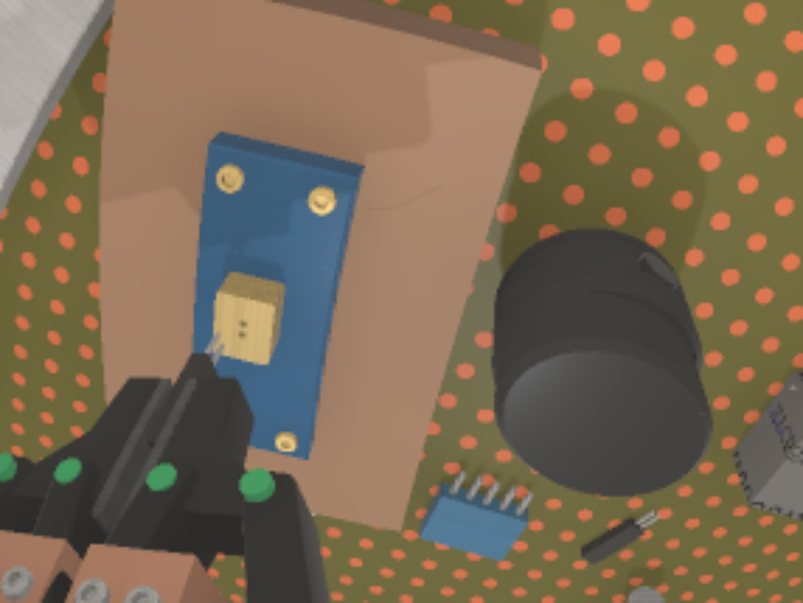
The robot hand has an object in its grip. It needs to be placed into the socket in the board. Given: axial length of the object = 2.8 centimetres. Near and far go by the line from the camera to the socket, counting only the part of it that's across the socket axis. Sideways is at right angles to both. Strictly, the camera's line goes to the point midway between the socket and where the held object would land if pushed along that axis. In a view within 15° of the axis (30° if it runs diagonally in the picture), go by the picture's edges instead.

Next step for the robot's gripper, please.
Tilt the object's back end 7° nearer to the camera, pivoting on its tip. Turn it 21° clockwise, as seen from its back end. Shift the object 2.9 mm to the right and 2.9 mm further from the camera. Then push it straight in.
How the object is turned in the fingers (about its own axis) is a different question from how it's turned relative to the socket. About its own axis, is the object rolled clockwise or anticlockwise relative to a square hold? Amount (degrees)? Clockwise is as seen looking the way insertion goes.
Can't tell exactly from this view: probably between 17° clockwise and 32° anticlockwise. I'd look again from closer, or from another side.
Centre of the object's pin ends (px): (220, 339)
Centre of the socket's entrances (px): (242, 329)
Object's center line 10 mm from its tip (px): (200, 377)
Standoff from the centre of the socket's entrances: 9.2 mm
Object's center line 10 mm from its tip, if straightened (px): (203, 373)
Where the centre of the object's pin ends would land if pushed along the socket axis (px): (235, 311)
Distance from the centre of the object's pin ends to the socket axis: 4.1 mm
